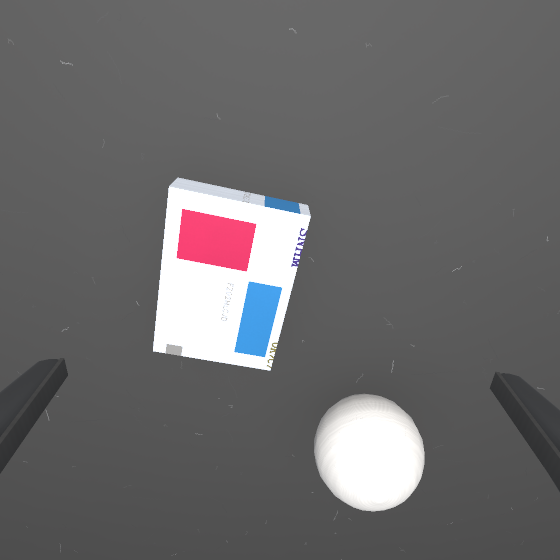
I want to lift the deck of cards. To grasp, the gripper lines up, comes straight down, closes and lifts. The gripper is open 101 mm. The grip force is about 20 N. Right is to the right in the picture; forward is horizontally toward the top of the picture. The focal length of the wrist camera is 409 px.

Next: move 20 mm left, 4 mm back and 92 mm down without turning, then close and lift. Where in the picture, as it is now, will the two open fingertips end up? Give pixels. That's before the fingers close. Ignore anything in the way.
[119, 240] and [348, 249]

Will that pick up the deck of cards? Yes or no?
Yes
